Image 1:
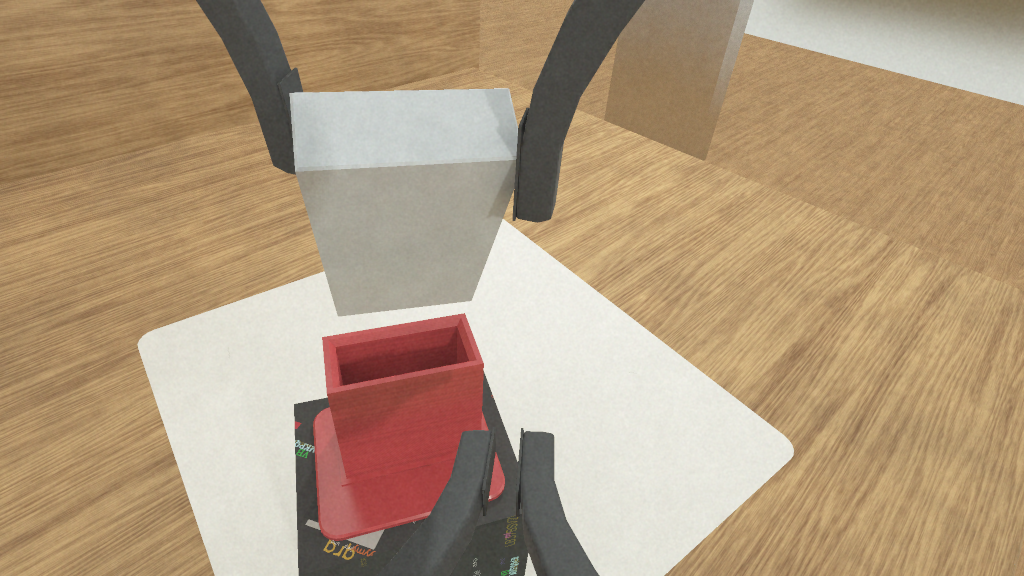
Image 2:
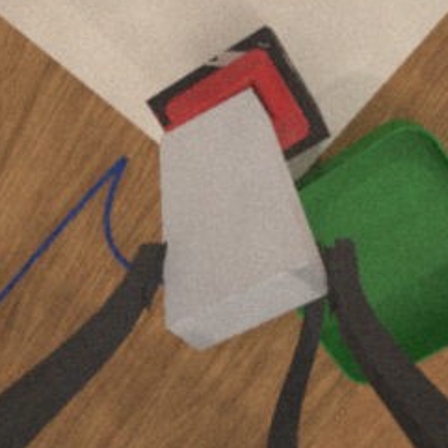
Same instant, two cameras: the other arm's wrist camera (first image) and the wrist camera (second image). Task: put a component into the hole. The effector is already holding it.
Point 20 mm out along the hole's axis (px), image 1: x=397, y=306
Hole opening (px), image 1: x=401, y=350
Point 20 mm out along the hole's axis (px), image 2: x=216, y=134
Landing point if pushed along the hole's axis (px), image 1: x=408, y=340
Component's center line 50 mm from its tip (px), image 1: x=406, y=208
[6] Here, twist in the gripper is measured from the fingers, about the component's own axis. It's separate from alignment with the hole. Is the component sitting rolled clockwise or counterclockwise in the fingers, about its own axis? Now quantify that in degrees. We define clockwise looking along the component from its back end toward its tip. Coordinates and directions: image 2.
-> Counterclockwise, 25°
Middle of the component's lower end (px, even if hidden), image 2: x=214, y=126
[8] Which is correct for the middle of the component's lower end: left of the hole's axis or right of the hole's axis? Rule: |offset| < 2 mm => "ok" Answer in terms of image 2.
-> ok
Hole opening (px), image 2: x=223, y=125
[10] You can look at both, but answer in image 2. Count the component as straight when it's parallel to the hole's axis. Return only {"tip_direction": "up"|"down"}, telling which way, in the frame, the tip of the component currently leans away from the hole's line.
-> {"tip_direction": "up"}
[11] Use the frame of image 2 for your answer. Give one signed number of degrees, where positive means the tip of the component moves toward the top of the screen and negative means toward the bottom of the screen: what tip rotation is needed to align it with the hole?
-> -26
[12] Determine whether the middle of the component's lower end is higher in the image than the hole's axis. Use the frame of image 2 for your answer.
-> Yes
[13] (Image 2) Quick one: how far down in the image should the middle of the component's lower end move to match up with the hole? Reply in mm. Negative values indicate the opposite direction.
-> 4.7
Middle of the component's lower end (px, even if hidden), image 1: x=403, y=284
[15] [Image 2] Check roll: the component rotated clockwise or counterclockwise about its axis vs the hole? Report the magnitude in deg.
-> Clockwise, 3°
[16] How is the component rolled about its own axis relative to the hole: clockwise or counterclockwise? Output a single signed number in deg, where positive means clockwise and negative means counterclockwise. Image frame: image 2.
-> 3
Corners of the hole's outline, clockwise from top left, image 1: x=334, y=342, x=457, y=321, x=469, y=357, x=338, y=382
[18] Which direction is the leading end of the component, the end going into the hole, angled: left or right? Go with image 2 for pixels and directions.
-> left
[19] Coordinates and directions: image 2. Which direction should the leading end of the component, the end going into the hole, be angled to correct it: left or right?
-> right
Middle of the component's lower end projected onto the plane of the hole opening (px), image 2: x=223, y=115
